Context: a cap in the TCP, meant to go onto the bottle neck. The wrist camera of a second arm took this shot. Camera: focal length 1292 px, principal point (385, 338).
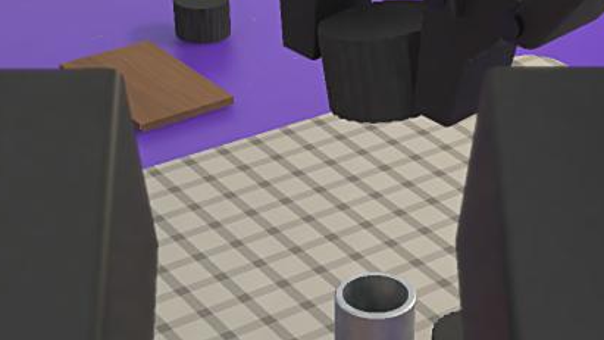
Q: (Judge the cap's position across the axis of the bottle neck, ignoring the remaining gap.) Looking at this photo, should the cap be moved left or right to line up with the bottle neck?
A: It should be moved left.
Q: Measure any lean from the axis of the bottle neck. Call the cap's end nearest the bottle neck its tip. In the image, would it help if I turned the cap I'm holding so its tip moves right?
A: No
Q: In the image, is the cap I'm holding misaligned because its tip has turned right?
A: Yes
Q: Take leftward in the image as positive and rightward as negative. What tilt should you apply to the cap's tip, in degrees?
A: 8.9°
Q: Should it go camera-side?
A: Yes.
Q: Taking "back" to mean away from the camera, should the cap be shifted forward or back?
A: forward
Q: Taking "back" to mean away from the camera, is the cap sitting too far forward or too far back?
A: too far back
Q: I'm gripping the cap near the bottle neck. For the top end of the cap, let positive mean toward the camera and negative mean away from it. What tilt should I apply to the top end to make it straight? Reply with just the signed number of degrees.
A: 5.8
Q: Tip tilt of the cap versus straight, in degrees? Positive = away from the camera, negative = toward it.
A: -5.8°
